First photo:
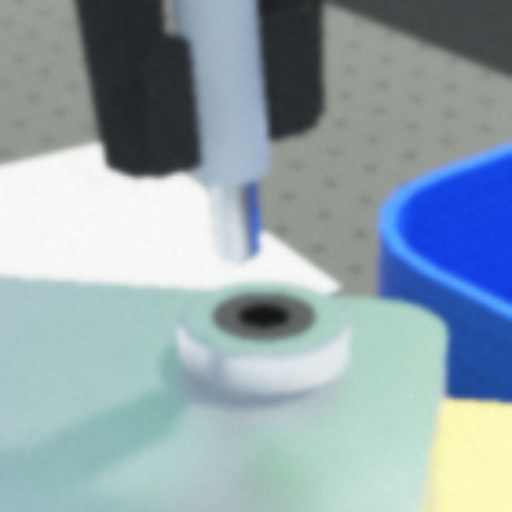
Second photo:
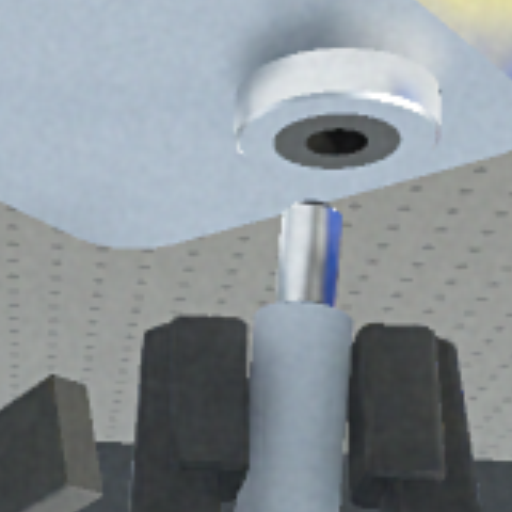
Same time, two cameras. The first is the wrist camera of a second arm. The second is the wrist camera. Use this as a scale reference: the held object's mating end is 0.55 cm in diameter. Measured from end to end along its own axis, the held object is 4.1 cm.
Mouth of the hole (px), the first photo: (264, 316)
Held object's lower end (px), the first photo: (238, 257)
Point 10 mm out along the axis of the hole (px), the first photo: (264, 236)
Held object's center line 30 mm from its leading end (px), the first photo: (213, 4)
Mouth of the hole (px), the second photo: (336, 142)
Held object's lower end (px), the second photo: (313, 209)
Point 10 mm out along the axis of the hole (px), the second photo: (338, 240)
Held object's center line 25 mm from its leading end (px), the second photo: (290, 471)
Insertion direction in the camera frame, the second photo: [0.04, -0.94, 0.33]
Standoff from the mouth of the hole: 7.7 mm
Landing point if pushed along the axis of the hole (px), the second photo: (312, 134)
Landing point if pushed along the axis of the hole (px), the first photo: (238, 318)

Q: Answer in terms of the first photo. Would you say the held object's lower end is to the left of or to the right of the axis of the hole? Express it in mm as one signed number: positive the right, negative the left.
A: -2.9

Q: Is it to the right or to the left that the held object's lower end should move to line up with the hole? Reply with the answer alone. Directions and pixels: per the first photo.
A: Right

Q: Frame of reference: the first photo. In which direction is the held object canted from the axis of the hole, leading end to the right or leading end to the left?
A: Right

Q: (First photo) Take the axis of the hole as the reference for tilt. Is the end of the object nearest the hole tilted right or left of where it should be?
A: right

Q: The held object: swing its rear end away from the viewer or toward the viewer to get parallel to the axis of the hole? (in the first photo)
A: Away

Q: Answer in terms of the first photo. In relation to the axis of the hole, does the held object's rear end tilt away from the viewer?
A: No

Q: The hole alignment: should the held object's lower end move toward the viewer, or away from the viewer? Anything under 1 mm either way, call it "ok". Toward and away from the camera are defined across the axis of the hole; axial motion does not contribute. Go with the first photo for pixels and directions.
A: ok

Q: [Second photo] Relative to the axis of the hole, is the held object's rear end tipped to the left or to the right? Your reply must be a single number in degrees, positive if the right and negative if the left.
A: -5
